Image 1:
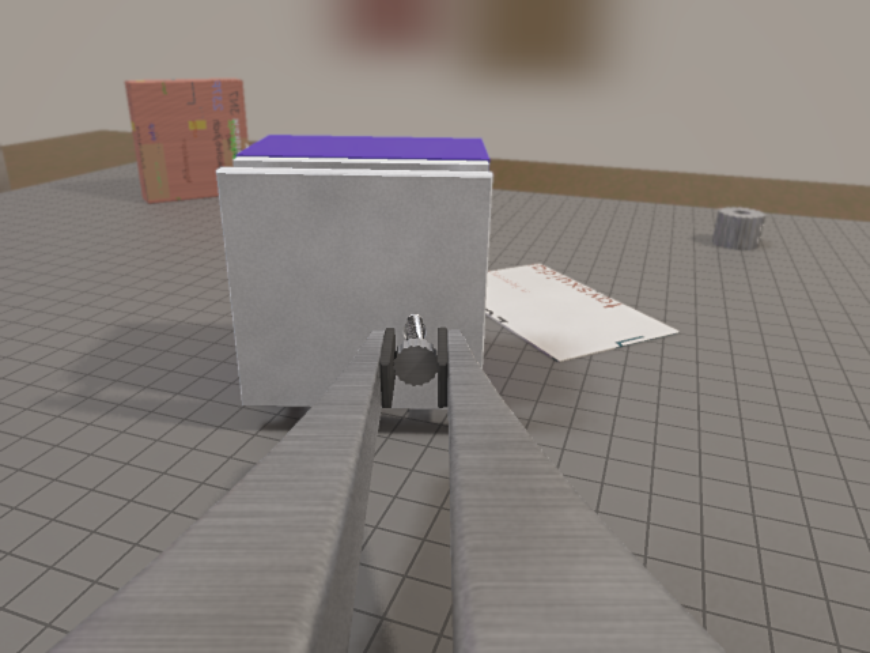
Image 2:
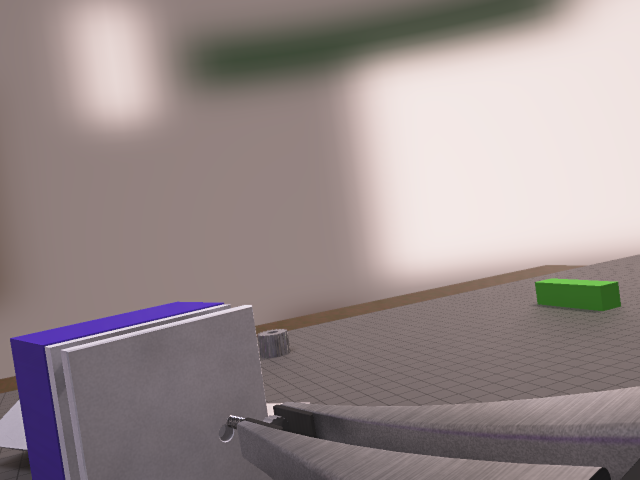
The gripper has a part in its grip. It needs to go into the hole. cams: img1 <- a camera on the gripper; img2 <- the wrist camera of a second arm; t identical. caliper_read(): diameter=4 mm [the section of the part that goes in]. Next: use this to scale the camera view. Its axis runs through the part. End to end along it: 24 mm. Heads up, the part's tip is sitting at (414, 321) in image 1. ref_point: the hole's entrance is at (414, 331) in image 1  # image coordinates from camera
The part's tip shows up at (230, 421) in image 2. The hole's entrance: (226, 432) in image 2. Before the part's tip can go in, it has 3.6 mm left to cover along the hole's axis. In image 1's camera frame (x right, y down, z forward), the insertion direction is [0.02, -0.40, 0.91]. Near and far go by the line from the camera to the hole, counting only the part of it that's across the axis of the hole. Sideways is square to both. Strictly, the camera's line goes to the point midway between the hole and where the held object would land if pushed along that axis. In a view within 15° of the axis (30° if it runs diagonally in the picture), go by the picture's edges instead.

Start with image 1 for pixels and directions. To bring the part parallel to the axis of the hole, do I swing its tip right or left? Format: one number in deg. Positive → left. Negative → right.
-3

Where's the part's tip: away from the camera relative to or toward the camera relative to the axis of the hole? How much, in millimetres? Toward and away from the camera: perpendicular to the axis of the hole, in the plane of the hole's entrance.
Toward, 4.4 mm
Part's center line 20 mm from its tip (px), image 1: (415, 358)
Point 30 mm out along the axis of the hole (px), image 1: (409, 390)
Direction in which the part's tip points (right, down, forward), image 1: [-0.03, -0.41, 0.91]
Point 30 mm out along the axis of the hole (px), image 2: (283, 451)
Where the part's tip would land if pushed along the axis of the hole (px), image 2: (224, 419)
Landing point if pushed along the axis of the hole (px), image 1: (415, 315)
